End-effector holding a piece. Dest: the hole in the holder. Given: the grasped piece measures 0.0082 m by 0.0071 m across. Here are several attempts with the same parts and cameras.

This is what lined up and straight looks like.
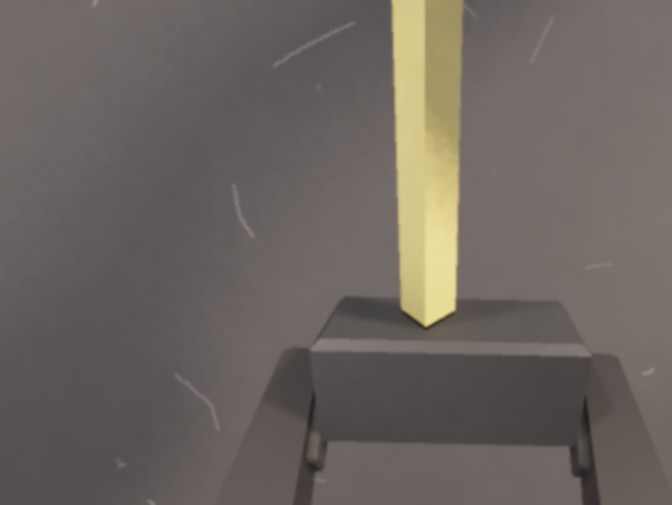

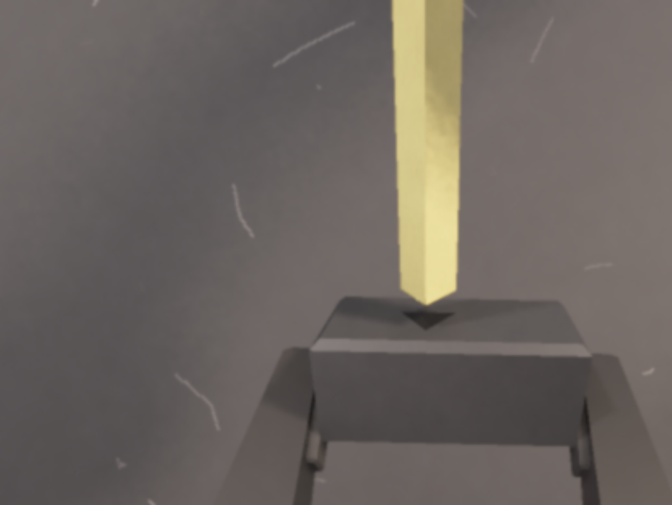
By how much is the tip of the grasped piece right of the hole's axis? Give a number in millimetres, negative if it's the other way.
0

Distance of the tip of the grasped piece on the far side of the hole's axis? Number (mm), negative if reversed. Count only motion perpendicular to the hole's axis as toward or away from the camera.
0

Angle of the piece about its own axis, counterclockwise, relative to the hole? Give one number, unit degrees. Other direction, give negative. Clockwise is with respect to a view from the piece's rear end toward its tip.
0

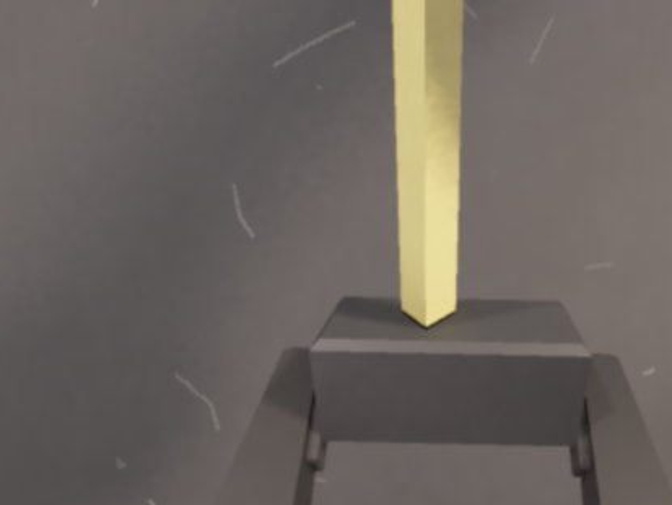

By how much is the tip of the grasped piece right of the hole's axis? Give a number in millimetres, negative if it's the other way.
0

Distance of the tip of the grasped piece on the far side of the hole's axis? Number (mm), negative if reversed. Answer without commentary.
0

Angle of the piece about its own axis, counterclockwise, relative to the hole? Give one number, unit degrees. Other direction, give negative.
0

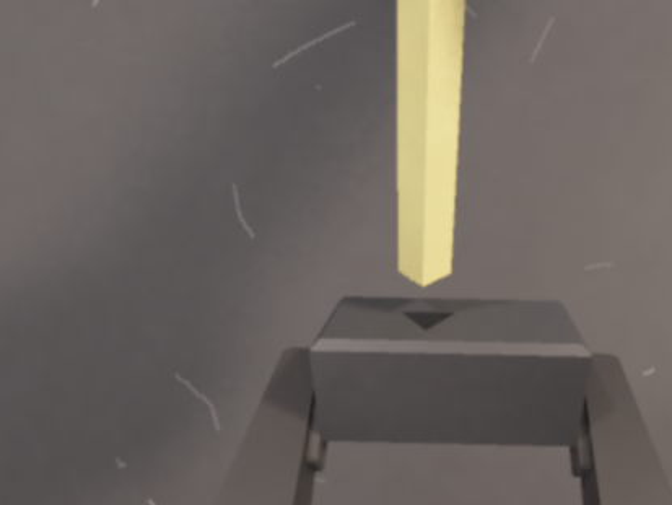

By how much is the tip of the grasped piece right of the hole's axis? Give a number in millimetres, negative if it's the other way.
-1

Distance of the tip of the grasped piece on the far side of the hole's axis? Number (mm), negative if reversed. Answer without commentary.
5

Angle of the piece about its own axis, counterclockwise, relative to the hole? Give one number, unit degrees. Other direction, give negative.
1

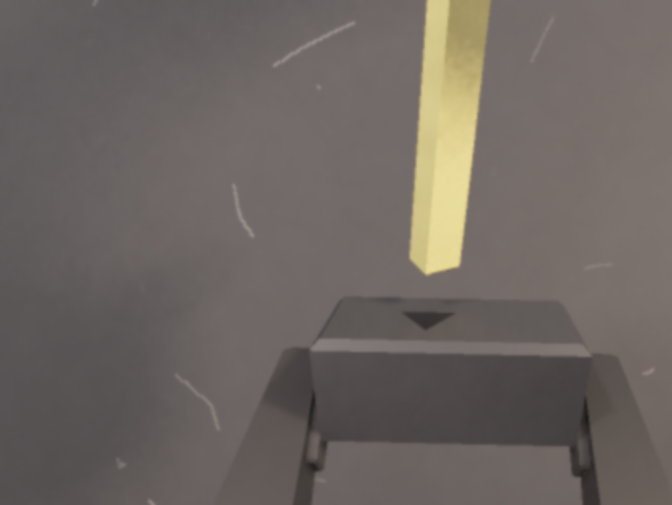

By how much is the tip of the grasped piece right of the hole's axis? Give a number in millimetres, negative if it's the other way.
1

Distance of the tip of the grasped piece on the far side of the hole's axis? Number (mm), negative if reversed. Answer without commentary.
9

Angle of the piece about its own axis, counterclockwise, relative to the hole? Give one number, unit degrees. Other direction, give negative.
-8

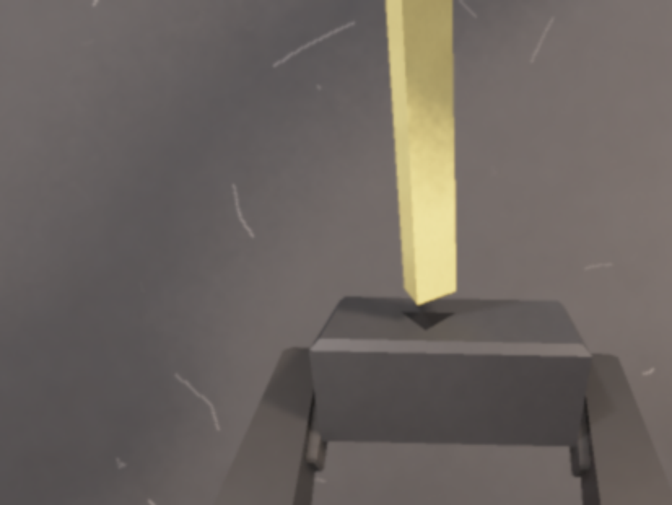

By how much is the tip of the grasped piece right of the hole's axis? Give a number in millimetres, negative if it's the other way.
0

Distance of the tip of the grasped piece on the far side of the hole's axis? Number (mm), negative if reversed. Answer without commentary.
2

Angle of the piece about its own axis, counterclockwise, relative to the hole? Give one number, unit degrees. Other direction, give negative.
-12
